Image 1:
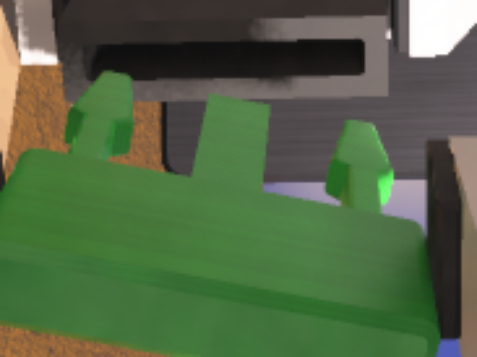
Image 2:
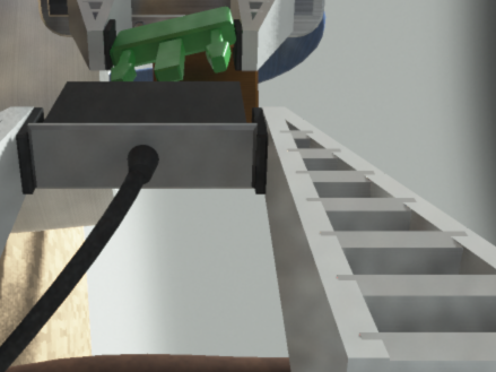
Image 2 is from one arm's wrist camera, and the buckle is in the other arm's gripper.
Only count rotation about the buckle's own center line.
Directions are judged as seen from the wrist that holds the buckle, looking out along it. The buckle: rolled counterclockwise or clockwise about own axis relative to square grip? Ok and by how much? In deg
13° clockwise
